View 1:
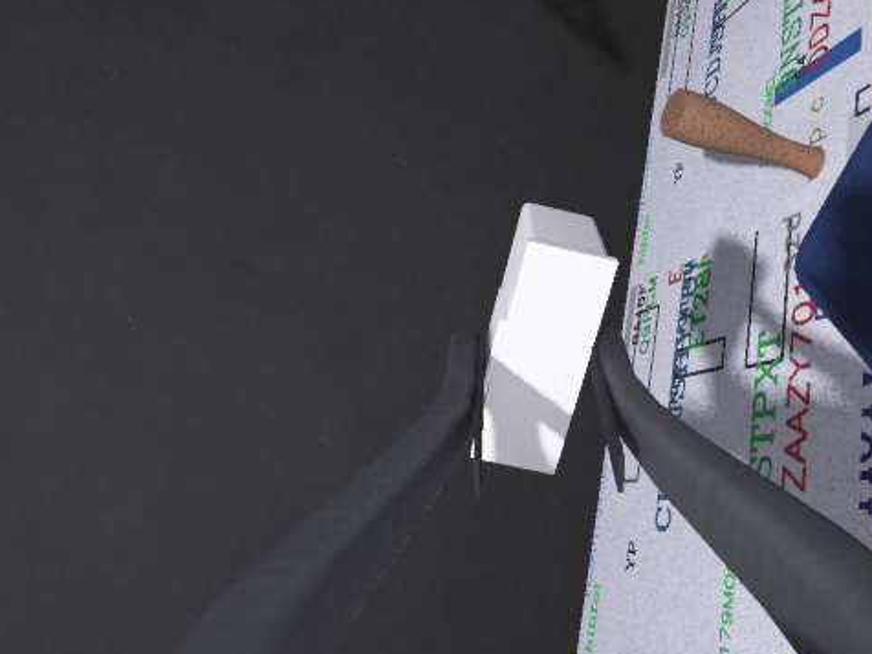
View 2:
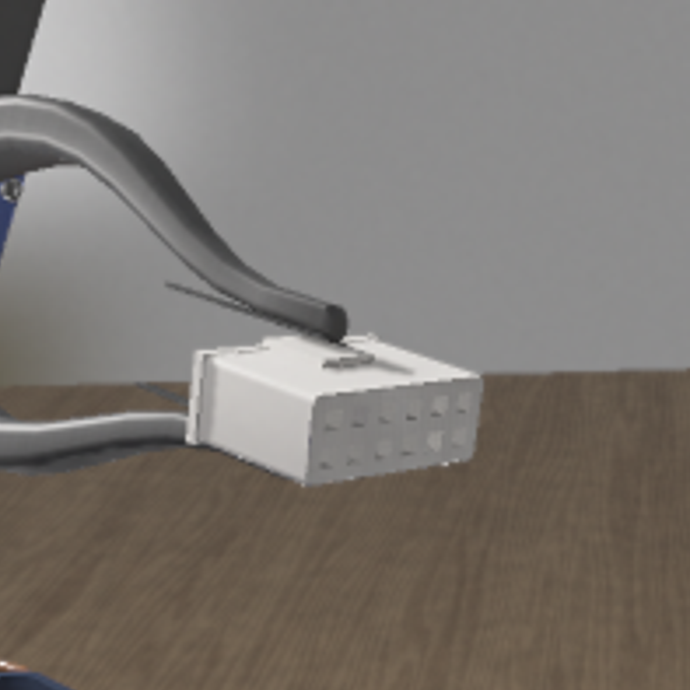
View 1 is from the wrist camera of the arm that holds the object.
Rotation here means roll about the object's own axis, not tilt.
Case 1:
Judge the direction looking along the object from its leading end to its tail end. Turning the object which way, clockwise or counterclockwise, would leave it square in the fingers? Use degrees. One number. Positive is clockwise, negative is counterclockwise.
+15.1
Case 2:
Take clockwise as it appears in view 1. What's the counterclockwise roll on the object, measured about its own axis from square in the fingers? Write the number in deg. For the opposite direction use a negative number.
-15.1
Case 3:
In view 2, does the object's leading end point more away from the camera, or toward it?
Toward
